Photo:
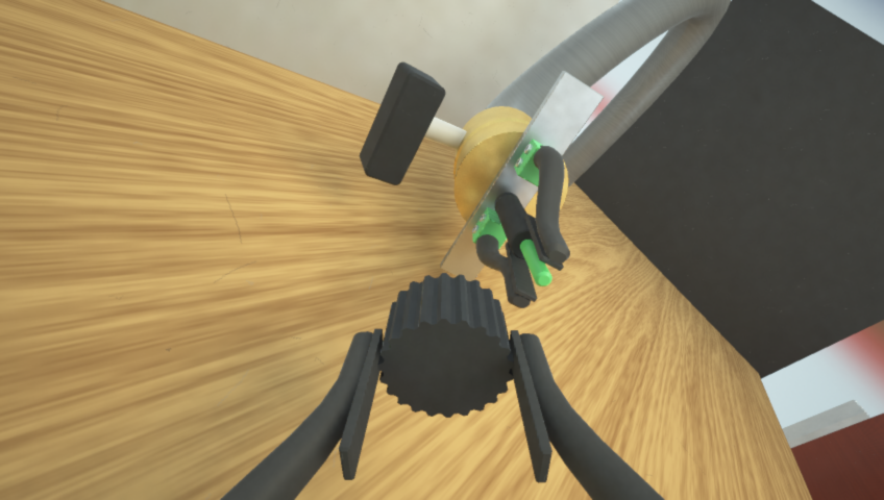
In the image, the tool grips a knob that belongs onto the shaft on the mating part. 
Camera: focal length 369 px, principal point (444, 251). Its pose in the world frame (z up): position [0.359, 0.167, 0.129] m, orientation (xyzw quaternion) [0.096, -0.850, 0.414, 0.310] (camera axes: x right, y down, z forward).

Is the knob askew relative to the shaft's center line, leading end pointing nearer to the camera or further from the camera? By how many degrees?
4° nearer
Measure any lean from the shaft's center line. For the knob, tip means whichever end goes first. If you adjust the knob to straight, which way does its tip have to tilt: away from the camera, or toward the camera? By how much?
Away from the camera, 4 degrees
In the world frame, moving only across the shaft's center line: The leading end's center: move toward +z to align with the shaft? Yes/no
Yes
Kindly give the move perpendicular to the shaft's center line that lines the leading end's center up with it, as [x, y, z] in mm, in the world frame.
[-22.0, 1.6, 25.2]
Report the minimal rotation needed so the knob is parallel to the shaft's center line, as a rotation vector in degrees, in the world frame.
[3, 0, -3]
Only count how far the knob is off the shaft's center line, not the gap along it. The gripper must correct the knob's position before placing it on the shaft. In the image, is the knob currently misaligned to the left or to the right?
To the left
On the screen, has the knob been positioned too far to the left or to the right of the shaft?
It has been positioned too far to the left.
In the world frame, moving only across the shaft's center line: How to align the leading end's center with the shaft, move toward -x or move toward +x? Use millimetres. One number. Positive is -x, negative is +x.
22.0
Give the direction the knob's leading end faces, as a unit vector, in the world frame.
[-0.20, -0.98, -0.09]
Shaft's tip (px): (544, 280)
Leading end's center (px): (446, 321)
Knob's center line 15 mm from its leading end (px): (446, 357)
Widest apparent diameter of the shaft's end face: 12 px
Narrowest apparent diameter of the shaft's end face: 10 px
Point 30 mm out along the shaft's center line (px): (571, 335)
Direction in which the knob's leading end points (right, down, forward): [0.01, -0.48, 0.88]
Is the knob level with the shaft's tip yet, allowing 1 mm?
No
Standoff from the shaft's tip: 14.4 mm
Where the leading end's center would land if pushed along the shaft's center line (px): (446, 297)
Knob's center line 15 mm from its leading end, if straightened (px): (446, 353)
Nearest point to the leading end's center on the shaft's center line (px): (555, 303)
